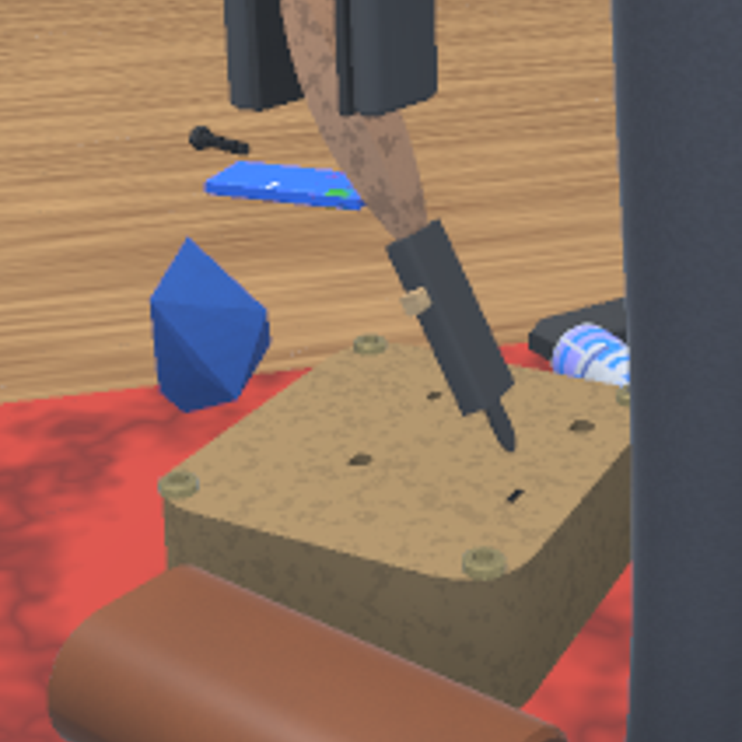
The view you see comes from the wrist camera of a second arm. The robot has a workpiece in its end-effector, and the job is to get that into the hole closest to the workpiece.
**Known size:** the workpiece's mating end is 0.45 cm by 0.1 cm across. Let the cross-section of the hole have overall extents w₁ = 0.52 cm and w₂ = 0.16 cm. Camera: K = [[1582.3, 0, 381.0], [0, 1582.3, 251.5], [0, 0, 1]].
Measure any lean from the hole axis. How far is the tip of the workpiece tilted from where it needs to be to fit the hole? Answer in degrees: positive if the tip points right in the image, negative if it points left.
+25°

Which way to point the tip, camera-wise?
Away from the camera.
